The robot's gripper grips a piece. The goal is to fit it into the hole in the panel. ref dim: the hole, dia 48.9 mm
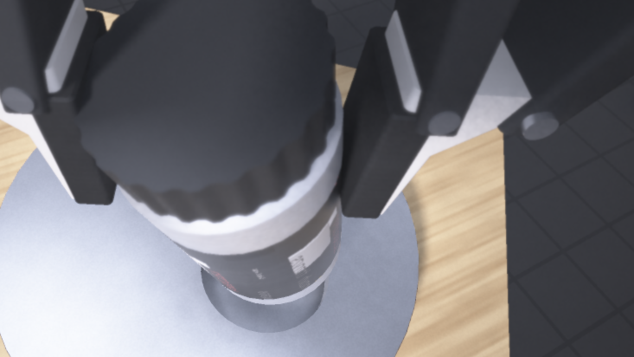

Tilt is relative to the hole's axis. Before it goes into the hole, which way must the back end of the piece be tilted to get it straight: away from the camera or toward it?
The back end must be tilted 10° away from the camera.

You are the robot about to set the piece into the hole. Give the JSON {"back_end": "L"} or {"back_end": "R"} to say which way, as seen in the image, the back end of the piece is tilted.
{"back_end": "L"}

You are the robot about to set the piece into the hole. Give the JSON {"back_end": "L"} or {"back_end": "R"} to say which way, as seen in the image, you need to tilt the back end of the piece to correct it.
{"back_end": "R"}

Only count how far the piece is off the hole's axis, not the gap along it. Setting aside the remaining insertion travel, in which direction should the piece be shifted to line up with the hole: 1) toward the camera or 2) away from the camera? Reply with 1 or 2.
1
